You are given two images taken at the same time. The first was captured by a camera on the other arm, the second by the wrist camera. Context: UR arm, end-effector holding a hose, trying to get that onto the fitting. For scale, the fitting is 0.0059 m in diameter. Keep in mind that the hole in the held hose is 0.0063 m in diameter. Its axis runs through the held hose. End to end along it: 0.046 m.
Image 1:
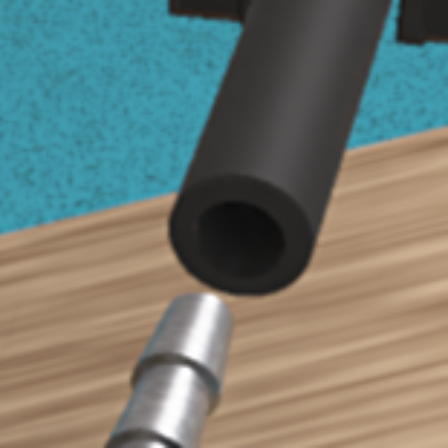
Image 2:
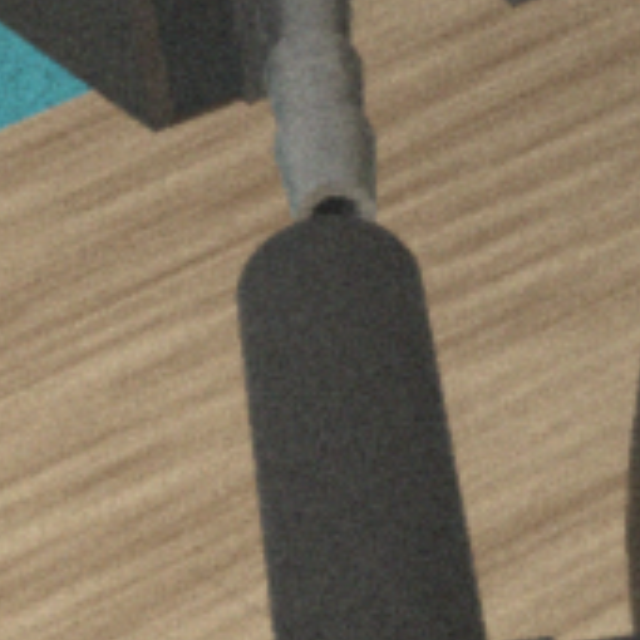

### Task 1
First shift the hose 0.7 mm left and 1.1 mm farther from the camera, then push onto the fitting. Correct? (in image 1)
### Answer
Yes. It's already straight, so go ahead.
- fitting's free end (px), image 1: [199, 320]
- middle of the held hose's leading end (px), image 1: [239, 240]
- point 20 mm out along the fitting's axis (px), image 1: [263, 143]
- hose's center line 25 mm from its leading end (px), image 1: [311, 35]
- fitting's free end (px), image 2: [335, 218]
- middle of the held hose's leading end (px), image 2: [329, 292]
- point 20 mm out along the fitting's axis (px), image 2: [371, 453]
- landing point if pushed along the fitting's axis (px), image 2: [317, 207]
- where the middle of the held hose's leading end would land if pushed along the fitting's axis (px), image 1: [214, 311]
